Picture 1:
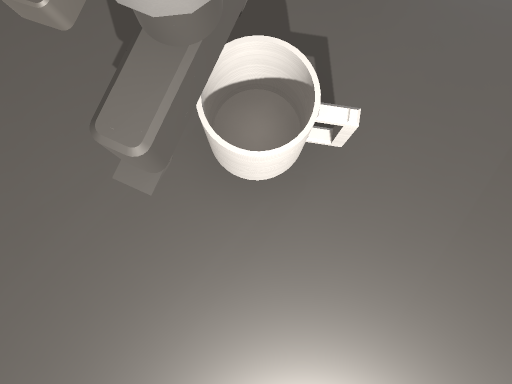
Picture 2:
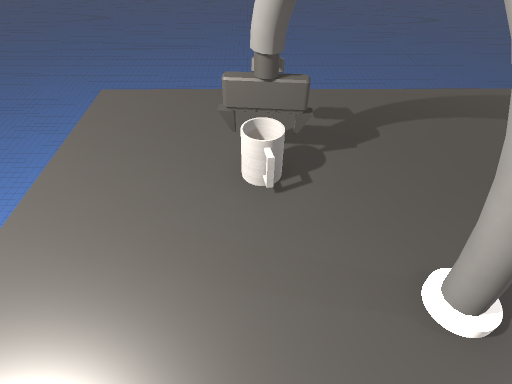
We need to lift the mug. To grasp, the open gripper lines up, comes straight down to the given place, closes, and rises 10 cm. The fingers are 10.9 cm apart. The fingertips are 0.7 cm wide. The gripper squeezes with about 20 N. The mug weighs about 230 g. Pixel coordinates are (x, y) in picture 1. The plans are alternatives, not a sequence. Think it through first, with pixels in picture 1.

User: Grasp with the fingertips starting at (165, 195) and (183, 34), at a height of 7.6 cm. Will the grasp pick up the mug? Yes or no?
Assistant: Way in: clear.
Between the pads: nothing. They close 1.2 cm to the side of it.
Answer: No

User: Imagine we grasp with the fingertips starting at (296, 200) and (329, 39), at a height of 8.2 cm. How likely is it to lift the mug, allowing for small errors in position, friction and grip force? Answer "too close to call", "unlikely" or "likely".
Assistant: Way in: clear.
The fingers overlap it by 1.7 cm from their tips.
Width at the pads: 1.2 cm
Once gripped, the pads press on it head-on.
Weight: about 230 g
Center of mass: (265, 120), 3.0 cm horizontally from the middle of where it's gripped
The pads can hold that.
Answer: likely

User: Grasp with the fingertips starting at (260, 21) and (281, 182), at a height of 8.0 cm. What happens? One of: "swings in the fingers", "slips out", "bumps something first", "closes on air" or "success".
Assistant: Way in: clear.
The fingers overlap it by 1.9 cm from their tips.
Width at the pads: 7.5 cm
Once gripped, the pads press on it about 10° from head-on.
Weight: about 230 g
Center of mass: (265, 120), 0.5 cm horizontally from the middle of where it's gripped
The pads can hold that.
Answer: success

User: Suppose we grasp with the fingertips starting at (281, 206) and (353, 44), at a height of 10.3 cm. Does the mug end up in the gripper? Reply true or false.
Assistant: Way in: clear.
Between the pads: nothing. They close 0.5 cm short of it.
Answer: false

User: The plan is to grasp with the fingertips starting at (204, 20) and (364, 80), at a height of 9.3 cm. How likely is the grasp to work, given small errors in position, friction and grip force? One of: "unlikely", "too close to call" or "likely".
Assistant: Way in: clear.
The fingers overlap it by 0.6 cm from their tips.
They meet a corner or a slope.
That's too steep for friction to hold.
Answer: unlikely

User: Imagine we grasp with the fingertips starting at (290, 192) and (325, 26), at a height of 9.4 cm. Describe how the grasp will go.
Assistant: Way in: clear.
The fingers overlap it by 0.5 cm from their tips.
They meet a corner or a slope.
That's too steep for friction to hold.
Answer: It slips out as the fingers close.

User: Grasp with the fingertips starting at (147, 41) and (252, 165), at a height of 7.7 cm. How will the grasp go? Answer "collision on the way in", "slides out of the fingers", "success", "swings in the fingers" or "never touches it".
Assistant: Way in: a finger hits the mug at (256, 156).
Answer: collision on the way in

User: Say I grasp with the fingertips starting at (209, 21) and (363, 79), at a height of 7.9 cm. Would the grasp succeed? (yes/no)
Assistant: Way in: clear.
The fingers overlap it by 2.0 cm from their tips.
They meet a corner or a slope.
That's too steep for friction to hold.
Answer: no
